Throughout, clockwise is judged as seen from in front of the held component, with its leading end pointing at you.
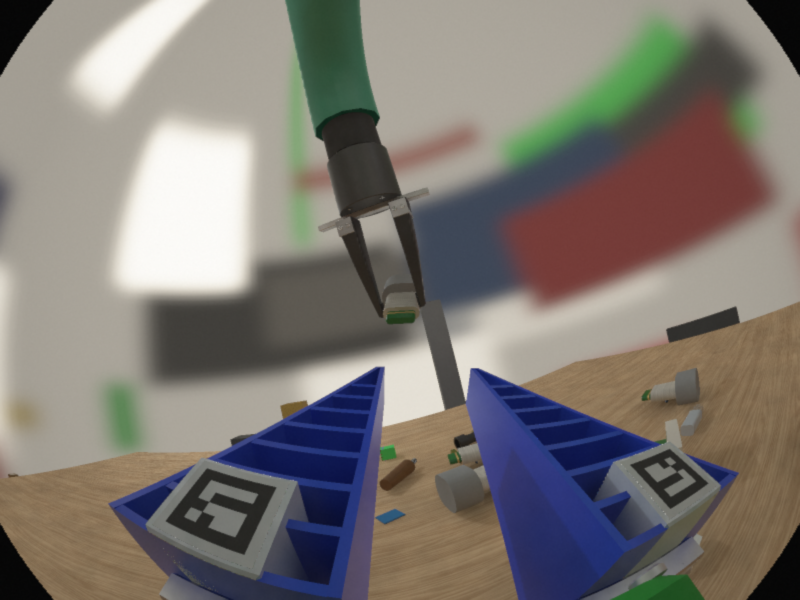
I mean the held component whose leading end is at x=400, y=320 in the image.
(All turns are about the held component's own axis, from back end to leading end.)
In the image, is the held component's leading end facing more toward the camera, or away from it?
toward

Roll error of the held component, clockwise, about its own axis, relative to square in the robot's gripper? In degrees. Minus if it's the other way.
14
